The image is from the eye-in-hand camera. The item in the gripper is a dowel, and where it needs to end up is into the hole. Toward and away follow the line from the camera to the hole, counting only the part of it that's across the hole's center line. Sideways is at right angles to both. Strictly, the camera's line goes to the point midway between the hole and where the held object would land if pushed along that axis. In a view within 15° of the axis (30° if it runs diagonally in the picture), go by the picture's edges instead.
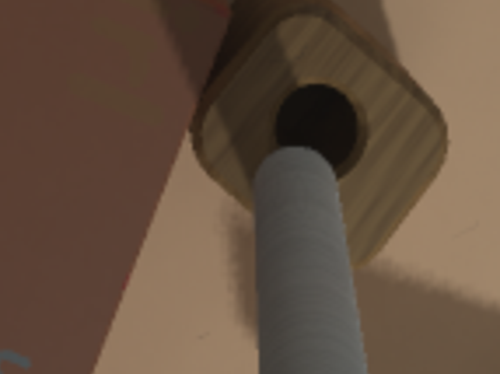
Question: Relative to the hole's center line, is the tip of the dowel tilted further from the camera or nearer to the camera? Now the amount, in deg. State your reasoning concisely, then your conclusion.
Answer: Tip at (295, 188)
30 mm back along its center line: (308, 325)
If it were straight, that would be at (329, 278)
The difference has a component of 33.6 px further from the camera
At about 9.6 px/mm, that's 33.6 / 9.6 = 3.5 mm
Its tail end leans asin(3.5 / 30) = 7° that way, so its tip points nearer to the camera
=> 7° nearer

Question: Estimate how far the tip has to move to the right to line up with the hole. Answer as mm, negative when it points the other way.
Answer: +5.9

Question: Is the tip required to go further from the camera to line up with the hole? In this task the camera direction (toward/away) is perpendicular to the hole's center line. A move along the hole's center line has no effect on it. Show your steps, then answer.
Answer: Tip at (295, 188), hole at (318, 130)
Gap along the axis ≈ 1.2 mm
Pushed straight in, it lands at (293, 185)
Its miss has a component of 38.5 px further from the camera
Scale that way ≈ 7.72 px/mm
Offset = 38.5 / 7.72 = 5.0 mm
=> no

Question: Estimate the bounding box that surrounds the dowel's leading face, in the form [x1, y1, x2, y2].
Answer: [253, 146, 336, 230]
